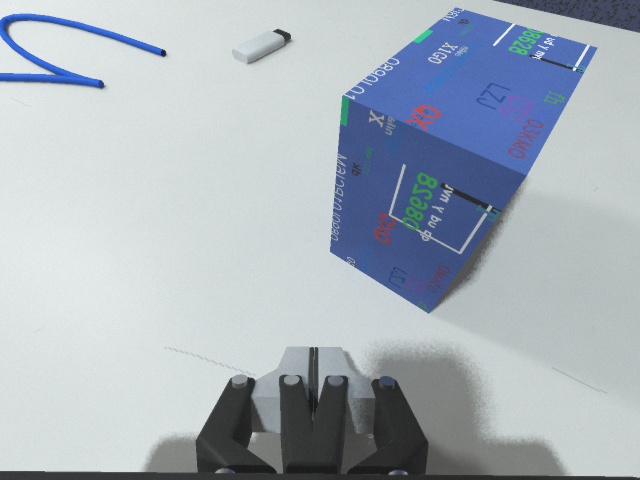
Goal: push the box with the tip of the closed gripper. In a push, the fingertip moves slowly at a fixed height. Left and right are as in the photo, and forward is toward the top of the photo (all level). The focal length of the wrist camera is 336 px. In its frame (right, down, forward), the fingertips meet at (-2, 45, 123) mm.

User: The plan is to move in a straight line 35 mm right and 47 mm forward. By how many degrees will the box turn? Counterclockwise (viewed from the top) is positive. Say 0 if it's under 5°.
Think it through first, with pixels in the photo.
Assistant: The push goes from (313, 361) to (392, 254).
In the photo, it goes mostly up.
The center of mass is at (441, 166). Projected to the push's height, it's at (421, 214).
The push's line passes through the center of mass.
Pushing up, through the center of mass, slides it with almost no turn.
Answer: 0

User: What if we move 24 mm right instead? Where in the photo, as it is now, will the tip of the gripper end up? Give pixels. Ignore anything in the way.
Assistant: (377, 361)

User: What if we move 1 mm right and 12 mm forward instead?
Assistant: (316, 328)

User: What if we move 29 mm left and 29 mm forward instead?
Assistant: (243, 289)
